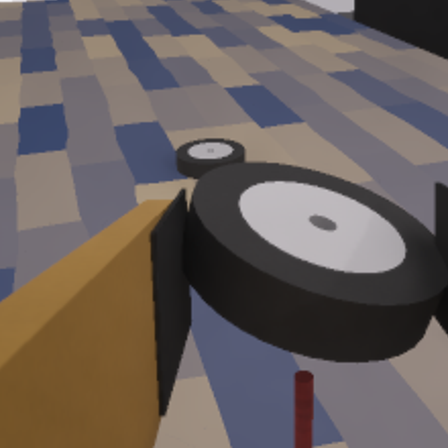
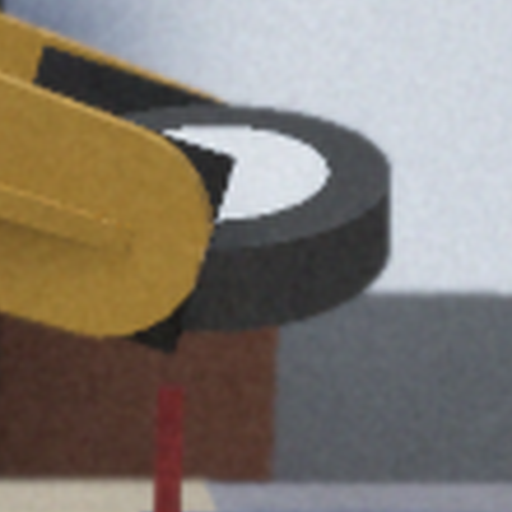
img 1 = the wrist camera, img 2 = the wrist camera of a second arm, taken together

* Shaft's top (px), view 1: (303, 376)
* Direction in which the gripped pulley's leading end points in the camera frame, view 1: [-0.27, 0.88, 0.40]
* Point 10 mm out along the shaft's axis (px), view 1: (303, 329)
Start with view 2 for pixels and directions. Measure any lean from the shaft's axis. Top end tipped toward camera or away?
toward
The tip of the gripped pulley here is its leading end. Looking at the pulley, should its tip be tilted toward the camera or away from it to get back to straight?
toward
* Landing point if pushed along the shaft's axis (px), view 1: (303, 360)
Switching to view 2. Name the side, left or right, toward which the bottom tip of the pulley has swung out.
right
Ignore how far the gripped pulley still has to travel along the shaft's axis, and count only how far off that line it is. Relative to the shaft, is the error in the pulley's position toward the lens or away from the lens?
Toward the lens
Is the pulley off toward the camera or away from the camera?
toward the camera
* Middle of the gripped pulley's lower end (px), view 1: (303, 277)
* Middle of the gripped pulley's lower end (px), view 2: (211, 252)
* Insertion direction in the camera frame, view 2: [-0.02, 0.99, 0.16]
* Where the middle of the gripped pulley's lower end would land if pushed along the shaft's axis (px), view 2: (206, 390)
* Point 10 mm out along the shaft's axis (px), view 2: (174, 309)
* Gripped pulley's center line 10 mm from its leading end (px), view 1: (321, 228)
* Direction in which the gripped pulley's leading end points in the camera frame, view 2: [0.06, 0.90, 0.43]
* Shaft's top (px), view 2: (171, 387)
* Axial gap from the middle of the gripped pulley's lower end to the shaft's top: 17.4 mm
